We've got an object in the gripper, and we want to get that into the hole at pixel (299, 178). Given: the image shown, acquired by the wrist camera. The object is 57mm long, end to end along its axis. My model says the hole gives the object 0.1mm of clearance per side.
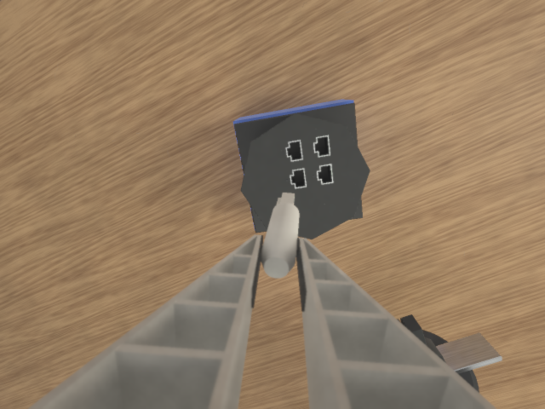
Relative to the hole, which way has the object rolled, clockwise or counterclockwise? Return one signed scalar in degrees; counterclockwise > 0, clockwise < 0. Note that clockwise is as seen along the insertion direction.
-13
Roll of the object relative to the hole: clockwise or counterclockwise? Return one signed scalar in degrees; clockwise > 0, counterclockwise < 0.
13
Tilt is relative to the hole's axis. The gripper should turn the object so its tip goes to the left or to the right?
So the tip goes to the left.
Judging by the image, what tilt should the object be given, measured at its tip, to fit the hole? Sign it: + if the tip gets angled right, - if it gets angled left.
-5°
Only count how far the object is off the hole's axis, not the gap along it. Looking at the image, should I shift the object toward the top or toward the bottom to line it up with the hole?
Shift it toward the top of the image.
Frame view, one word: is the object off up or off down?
down
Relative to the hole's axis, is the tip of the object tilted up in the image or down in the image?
Up
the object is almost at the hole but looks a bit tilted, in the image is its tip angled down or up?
its tip is angled up.
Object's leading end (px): [288, 202]
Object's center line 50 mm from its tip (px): [278, 256]
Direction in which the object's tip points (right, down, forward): [0.13, -0.42, 0.90]
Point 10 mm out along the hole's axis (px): [300, 181]
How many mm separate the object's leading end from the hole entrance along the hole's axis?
Unclear when looking along the axis: roughly 29 to 49 mm. A side view would help.
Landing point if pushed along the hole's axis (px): [286, 185]
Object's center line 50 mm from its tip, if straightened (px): [290, 241]
